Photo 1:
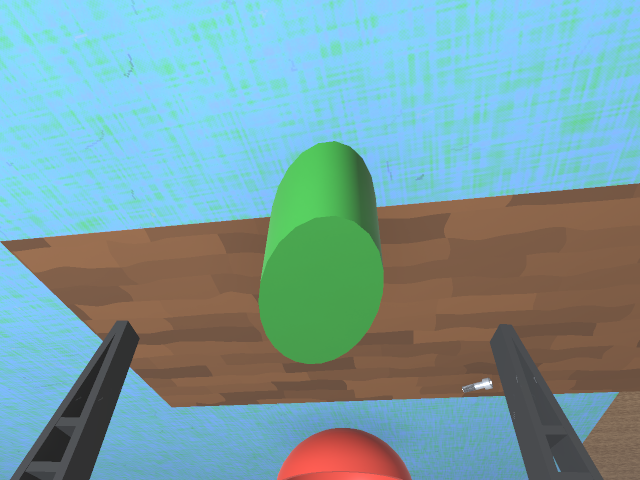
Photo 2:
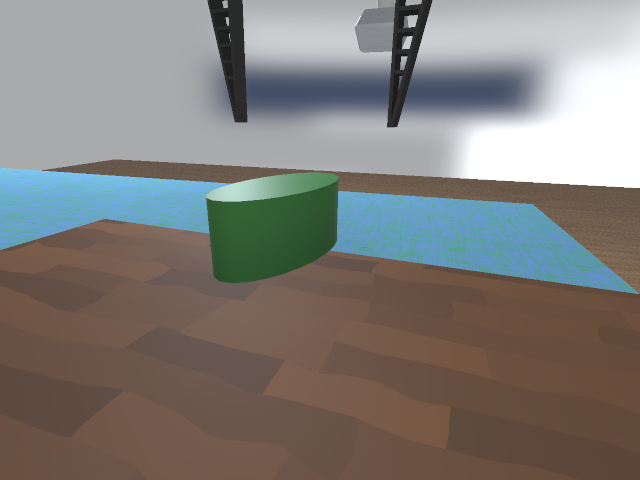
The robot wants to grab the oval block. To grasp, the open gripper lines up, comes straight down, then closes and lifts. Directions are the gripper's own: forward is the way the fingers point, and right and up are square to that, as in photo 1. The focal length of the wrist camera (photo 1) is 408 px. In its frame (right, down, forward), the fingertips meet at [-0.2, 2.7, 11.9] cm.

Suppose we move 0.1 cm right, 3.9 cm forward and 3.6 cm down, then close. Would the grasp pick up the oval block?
Yes.
